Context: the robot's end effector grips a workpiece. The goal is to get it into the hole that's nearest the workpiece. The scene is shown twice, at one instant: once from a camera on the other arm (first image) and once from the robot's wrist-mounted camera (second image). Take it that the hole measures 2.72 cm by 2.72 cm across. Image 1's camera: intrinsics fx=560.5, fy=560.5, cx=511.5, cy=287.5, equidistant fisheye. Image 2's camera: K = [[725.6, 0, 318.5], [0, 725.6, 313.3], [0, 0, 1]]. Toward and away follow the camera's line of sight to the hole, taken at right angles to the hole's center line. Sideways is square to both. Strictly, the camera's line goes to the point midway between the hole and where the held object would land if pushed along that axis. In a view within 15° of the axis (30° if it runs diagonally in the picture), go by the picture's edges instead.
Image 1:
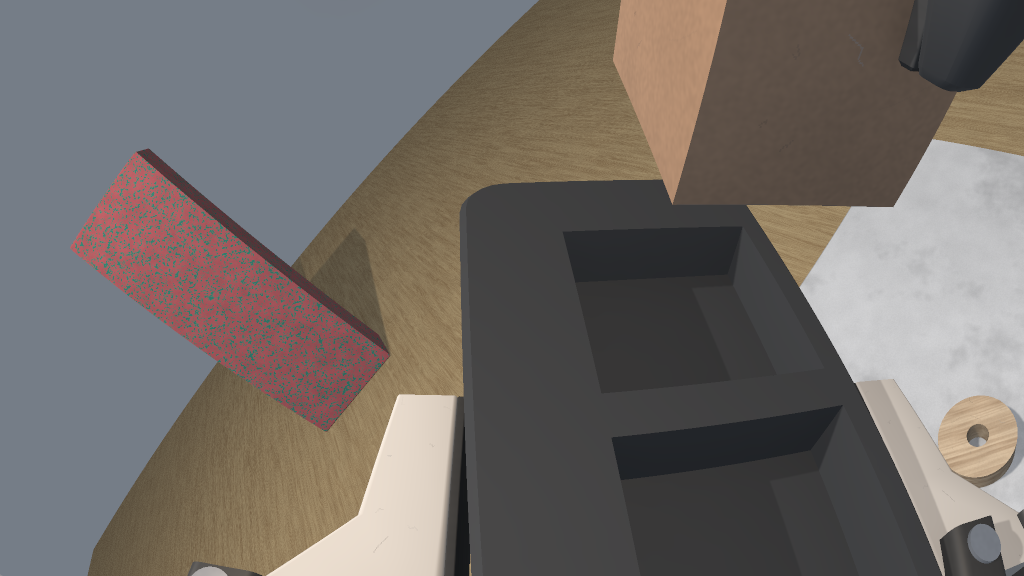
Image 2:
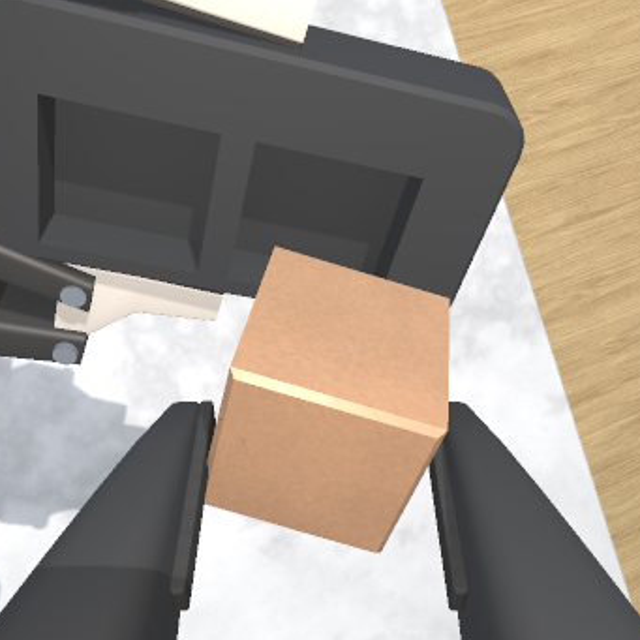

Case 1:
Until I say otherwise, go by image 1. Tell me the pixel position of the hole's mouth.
[687, 294]
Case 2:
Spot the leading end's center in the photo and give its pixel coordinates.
[746, 130]
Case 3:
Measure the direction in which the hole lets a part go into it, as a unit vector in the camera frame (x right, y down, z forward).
[0.00, 0.73, 0.68]
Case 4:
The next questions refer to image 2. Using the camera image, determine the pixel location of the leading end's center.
[339, 335]
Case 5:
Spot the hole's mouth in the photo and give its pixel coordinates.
[320, 231]
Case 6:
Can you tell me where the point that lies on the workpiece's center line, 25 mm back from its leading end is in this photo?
[313, 461]
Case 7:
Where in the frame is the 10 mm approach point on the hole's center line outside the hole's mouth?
[320, 266]
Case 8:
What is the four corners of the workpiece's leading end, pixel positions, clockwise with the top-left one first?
[280, 249], [442, 298], [390, 409], [249, 368]
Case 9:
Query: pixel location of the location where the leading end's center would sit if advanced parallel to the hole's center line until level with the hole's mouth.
[336, 256]
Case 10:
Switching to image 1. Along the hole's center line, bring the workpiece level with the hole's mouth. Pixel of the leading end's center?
[708, 272]
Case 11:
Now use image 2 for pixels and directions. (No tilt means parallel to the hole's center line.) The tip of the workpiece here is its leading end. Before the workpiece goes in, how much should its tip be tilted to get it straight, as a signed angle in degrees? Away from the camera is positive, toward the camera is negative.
-2°
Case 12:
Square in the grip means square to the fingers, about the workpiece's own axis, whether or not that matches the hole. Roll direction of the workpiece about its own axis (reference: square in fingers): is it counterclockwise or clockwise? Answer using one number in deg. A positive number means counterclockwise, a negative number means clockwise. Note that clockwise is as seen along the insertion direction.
-14
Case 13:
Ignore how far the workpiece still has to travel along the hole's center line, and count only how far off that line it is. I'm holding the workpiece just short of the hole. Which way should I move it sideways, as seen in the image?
Left.
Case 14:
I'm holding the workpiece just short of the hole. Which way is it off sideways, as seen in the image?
Right.
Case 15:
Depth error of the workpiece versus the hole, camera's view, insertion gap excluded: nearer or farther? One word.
farther
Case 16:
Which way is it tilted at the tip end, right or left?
right
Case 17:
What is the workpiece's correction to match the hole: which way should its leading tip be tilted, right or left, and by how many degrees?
Left, 9 degrees
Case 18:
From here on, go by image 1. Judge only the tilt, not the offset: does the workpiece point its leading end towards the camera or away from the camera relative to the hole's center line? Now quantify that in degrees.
away, 8°
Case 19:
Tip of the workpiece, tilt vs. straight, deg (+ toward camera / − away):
-8°
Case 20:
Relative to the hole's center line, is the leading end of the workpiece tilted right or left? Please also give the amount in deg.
left, 4°
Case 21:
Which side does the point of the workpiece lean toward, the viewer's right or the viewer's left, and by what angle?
The viewer's left, 4°
